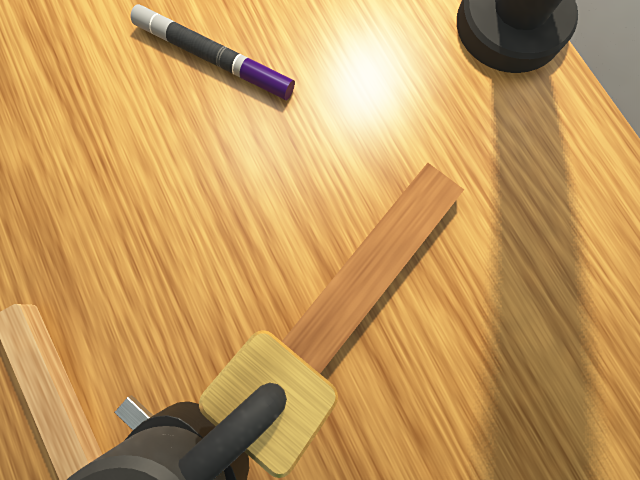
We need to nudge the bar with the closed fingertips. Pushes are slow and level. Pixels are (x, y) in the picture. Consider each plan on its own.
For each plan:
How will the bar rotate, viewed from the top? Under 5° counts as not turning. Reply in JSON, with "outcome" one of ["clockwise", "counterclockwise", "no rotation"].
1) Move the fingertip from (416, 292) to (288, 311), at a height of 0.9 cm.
{"outcome": "clockwise"}
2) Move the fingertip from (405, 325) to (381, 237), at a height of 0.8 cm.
{"outcome": "counterclockwise"}
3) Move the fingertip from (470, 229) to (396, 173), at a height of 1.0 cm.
{"outcome": "counterclockwise"}
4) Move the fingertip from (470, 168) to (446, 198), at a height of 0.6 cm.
{"outcome": "no rotation"}
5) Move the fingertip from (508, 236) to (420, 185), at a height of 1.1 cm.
{"outcome": "counterclockwise"}
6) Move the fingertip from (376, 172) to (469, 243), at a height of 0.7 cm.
{"outcome": "clockwise"}
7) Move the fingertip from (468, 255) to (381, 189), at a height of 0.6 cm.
{"outcome": "counterclockwise"}
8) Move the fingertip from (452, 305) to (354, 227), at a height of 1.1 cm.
{"outcome": "counterclockwise"}
